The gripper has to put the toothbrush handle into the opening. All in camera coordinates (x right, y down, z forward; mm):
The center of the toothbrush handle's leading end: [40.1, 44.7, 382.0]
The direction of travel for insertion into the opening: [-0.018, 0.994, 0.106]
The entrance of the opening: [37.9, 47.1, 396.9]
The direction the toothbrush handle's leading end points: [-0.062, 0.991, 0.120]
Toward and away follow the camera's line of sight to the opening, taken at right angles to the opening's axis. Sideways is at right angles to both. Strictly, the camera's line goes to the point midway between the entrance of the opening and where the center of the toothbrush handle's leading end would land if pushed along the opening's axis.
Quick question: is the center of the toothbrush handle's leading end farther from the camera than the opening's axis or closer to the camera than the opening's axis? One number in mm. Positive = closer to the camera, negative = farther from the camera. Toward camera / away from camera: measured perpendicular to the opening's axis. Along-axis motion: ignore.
14.2
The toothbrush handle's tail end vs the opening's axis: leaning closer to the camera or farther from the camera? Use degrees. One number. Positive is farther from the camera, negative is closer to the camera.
-1
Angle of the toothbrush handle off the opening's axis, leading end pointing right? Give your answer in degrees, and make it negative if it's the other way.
-3
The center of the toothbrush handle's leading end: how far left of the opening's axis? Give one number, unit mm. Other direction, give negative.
-3.6
